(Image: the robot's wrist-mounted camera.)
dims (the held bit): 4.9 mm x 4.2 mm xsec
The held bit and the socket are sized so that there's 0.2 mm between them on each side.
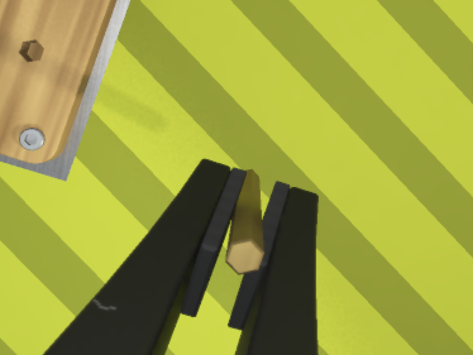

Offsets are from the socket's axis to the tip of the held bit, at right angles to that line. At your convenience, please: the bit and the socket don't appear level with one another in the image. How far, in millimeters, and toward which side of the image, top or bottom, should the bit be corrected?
Toward the top, 29.1 mm

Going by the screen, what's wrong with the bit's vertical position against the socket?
It's low

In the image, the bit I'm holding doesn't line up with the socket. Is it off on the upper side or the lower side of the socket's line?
lower

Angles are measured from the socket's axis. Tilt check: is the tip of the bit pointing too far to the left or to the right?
left

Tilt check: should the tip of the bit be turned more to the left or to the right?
right

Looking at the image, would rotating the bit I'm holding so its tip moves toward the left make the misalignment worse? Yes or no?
Yes

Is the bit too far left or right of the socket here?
right
